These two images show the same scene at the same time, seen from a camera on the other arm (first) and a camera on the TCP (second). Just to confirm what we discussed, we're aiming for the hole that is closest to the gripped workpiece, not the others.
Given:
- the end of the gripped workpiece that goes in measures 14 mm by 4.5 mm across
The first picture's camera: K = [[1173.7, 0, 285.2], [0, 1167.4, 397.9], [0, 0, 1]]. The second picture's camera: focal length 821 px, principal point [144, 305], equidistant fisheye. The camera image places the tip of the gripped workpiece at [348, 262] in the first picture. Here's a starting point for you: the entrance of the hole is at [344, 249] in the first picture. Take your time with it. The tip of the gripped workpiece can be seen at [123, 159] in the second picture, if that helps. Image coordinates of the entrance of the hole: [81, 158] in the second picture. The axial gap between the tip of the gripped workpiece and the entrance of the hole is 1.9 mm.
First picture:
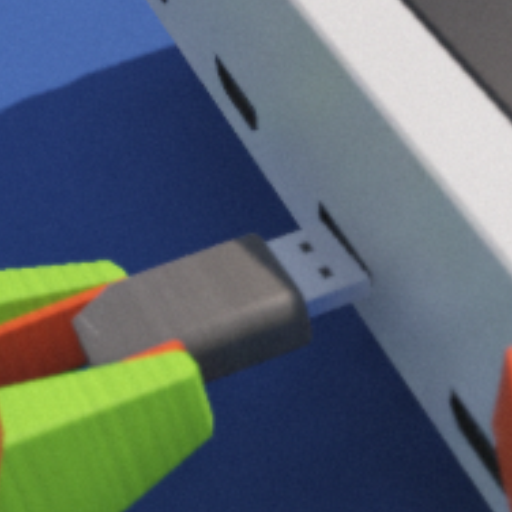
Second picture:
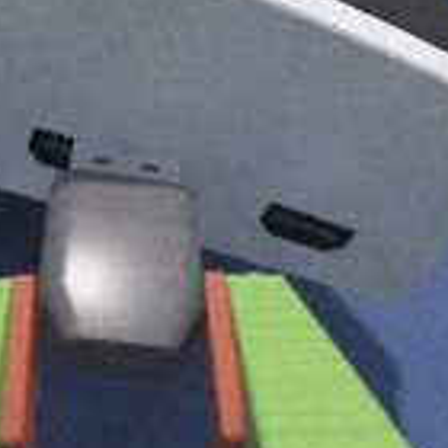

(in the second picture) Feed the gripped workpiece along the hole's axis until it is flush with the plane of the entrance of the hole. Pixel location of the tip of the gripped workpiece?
[123, 151]
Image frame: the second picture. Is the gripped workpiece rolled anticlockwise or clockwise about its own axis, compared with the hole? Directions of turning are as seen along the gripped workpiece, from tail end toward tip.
anticlockwise
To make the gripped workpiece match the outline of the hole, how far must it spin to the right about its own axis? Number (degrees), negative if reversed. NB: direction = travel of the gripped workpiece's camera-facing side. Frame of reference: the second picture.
+12
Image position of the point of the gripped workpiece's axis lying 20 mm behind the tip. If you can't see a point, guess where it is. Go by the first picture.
[202, 316]
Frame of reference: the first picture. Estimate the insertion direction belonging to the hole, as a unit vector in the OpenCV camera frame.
[0.90, -0.37, 0.21]
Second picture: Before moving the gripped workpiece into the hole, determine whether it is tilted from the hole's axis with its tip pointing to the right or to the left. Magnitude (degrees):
right, 1°
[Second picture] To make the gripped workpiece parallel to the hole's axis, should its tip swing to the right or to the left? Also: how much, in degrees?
left, 1°
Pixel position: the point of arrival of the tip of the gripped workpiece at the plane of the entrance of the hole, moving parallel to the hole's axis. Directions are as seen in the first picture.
[361, 257]
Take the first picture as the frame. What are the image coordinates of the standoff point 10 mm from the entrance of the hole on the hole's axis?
[275, 276]
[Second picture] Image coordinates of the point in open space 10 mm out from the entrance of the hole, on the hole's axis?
[78, 204]
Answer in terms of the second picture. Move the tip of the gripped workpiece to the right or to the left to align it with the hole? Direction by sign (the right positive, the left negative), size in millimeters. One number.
-5.7
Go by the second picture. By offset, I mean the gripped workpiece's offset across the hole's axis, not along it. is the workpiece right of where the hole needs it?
yes
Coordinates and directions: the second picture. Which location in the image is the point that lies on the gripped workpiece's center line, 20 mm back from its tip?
[120, 260]
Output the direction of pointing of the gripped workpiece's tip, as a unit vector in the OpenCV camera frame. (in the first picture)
[0.91, -0.36, 0.20]
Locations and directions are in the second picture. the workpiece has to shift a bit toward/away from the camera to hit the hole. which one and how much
away, 1.4 mm
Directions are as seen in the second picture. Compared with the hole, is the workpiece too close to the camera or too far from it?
Too close
